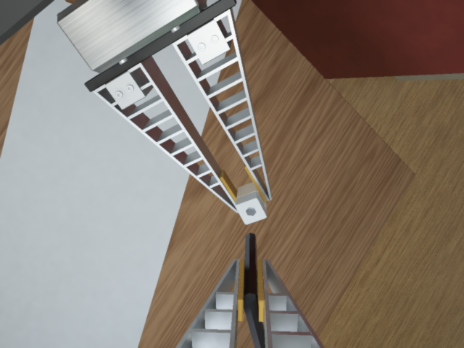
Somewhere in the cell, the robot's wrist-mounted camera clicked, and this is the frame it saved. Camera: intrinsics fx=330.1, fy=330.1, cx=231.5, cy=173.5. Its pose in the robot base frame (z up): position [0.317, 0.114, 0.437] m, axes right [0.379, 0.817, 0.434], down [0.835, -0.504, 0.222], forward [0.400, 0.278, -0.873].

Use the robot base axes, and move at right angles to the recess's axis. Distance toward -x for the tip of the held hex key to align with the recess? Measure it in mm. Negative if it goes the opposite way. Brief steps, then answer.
Move to the right ≈ -0.8 mm, along [0.40, 0.77, 0.50]
Move further from the camera ≈ 0.5 mm, along [0.92, -0.33, -0.22]
x: -0.8 × 0.4 + 0.5 × 0.92 = 0.1 mm
=> -0.1
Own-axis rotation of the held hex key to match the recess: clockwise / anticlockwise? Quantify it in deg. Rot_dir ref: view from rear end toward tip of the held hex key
Can't tell exactly from this view: somewhere between 1 deg anticlockwise and 29 deg anticlockwise. I'd look again from closer, or from another side.
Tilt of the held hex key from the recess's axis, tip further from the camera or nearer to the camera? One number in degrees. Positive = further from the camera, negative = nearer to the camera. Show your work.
If it were straight, the held hex key would be seen about 38° from end-on
It's seen about 28° from end-on
Its rear end leans 38 - 28 = 10° nearer to the camera, so its tip points further from the camera
=> 10
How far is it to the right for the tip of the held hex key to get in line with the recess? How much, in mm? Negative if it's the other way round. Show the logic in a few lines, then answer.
Tip at (250, 237), recess at (251, 211)
Gap along the axis ≈ 27.8 mm
Pushed straight in, it lands at (252, 211)
Its miss has a component of 1.2 px to the right
Scale that way ≈ 1.49 px/mm
Offset = 1.2 / 1.49 = 0.8 mm
=> -0.8
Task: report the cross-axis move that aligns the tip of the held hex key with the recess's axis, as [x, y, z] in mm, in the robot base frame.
[0.2, -0.8, -0.5]
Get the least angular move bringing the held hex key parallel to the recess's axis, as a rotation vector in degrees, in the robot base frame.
[5, 8, 5]
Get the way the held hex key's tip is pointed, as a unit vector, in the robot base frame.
[0.16, 0.46, -0.87]
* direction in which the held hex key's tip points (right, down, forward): [0.06, -0.29, 0.96]
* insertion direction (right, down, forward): [0.08, -0.46, 0.88]
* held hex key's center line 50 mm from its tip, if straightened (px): (247, 305)
